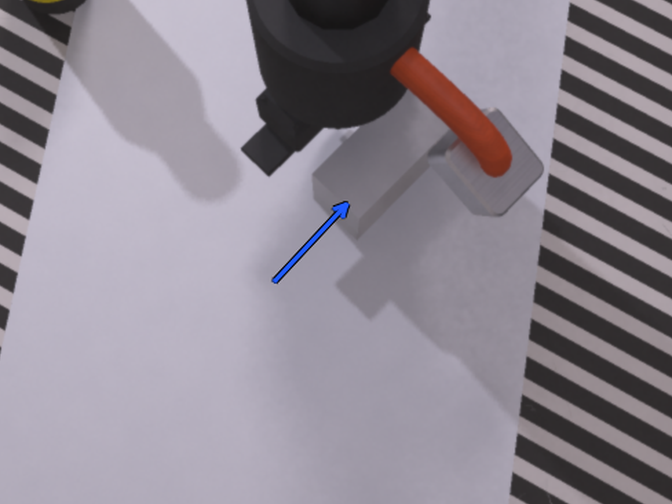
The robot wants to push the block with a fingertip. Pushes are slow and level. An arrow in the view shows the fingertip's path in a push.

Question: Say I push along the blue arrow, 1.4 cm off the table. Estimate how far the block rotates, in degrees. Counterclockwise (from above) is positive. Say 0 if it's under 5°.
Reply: 0
